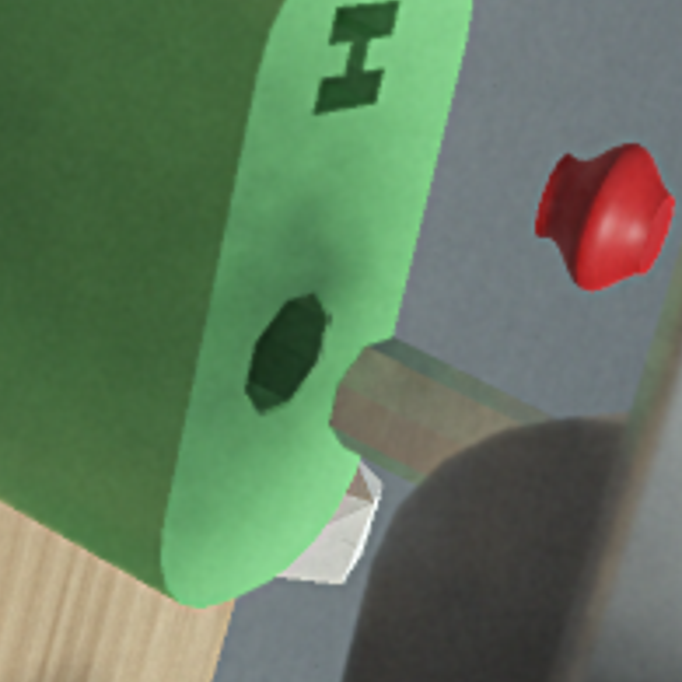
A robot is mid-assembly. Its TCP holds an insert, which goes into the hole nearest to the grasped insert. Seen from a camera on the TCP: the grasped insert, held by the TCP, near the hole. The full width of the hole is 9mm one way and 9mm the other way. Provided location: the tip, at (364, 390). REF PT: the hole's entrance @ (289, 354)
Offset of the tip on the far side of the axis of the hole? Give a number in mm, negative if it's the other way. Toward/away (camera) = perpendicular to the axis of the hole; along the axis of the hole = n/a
-0.2
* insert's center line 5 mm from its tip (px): (420, 419)
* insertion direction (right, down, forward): [-0.84, -0.42, 0.33]
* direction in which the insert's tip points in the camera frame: [-0.84, -0.43, 0.33]
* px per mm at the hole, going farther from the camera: 6.7
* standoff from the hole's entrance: 7.0 mm
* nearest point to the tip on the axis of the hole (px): (365, 392)
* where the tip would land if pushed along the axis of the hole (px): (289, 351)
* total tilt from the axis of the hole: 0°
